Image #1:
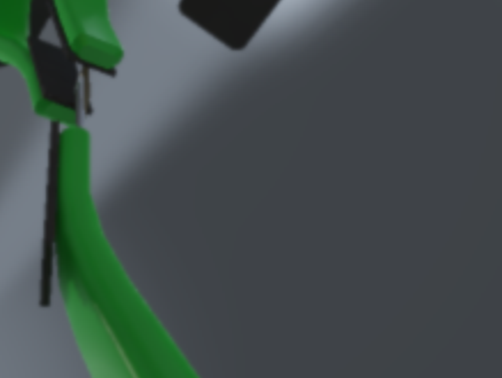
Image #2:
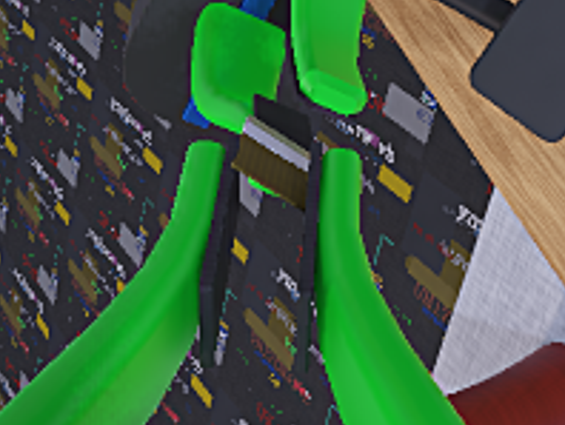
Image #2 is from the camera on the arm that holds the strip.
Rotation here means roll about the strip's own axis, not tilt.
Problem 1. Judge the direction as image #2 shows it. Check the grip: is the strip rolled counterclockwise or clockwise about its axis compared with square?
Clockwise
